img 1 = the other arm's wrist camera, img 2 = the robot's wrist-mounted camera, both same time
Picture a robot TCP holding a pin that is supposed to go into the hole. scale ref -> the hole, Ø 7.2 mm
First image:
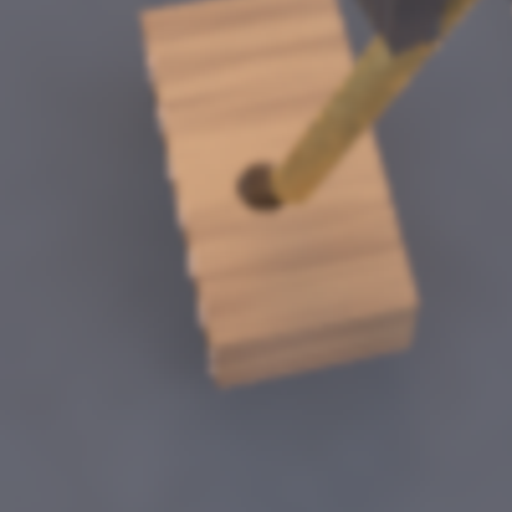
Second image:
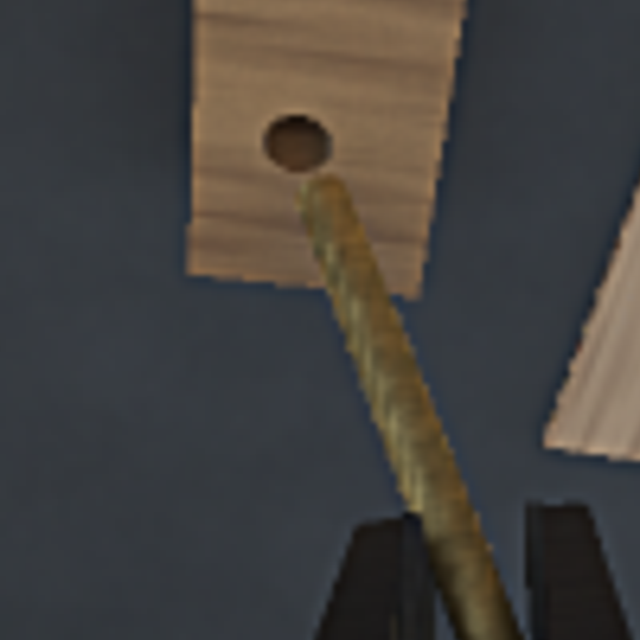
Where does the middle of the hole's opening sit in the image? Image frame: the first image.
[264, 186]
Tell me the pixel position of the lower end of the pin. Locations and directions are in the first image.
[289, 187]
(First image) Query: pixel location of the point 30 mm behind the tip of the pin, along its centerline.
[383, 70]
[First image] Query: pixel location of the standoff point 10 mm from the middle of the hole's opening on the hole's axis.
[263, 149]
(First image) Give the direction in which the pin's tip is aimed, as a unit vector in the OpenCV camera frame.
[-0.33, 0.37, 0.87]
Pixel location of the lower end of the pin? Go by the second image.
[319, 189]
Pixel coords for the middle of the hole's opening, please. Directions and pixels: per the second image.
[297, 144]
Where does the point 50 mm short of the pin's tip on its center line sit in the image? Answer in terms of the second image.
[473, 596]
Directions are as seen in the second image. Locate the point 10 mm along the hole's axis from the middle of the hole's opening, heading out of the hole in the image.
[291, 206]
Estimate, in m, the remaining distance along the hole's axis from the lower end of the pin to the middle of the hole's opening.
0.0037 m
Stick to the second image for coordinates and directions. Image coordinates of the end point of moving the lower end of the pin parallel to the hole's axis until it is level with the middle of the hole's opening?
[321, 166]
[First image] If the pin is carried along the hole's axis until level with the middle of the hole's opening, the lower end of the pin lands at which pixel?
[290, 200]
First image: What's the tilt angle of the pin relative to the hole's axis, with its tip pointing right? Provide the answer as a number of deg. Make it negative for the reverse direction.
-19
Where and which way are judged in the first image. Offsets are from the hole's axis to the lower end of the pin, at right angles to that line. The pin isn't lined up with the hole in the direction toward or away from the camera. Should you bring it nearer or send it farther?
Farther
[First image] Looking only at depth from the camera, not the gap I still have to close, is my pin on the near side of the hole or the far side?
It's on the near side.
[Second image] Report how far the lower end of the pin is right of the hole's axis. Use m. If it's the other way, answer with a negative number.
0.0026
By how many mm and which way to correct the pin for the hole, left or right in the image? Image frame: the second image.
2.6 mm left
